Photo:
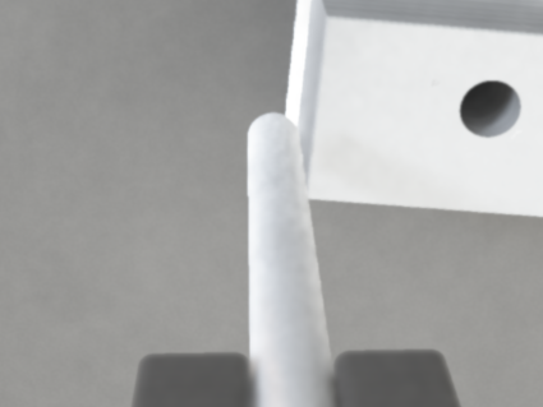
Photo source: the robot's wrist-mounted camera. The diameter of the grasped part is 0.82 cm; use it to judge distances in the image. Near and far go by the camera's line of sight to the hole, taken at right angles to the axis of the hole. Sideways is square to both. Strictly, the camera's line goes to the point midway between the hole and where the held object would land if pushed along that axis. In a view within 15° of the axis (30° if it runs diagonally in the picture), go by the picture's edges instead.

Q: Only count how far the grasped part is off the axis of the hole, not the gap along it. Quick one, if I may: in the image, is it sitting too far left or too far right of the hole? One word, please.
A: left
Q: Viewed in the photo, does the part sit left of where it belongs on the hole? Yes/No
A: Yes
